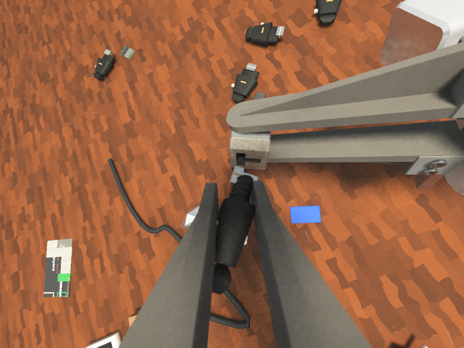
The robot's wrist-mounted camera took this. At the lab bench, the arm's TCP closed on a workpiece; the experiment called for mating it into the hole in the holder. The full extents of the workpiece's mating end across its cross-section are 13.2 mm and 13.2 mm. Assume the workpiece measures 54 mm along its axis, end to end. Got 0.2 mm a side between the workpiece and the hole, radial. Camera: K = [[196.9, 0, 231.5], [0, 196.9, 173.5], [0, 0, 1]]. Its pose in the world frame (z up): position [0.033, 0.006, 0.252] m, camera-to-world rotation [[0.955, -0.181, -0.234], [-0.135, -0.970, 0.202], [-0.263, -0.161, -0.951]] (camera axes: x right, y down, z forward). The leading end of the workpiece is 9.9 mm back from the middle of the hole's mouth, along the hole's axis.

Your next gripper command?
Swing the workpiece's back end 9 degrees to the right, pivoting on its tip. Turn it 11 degrees anticlockwise, as seen from its back end. Move the workpiece 1 mm to the right and 2 mm further from the camera. Then slide it straight in.
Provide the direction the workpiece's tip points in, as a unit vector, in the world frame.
[0.31, 0.89, -0.33]
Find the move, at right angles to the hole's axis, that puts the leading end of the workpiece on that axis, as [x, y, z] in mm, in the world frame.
[0.4, -0.8, -2.3]
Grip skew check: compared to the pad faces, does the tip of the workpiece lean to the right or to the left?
right
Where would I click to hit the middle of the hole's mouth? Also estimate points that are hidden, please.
[248, 160]
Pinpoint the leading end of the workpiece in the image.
[245, 174]
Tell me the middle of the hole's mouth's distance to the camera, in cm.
10.9 cm
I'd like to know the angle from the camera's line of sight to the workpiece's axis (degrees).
64
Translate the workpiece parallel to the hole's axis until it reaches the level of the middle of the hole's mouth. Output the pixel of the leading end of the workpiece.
[246, 157]
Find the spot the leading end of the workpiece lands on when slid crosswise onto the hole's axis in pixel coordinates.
[247, 176]
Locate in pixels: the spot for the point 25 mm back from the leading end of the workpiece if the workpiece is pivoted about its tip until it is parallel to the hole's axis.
[241, 222]
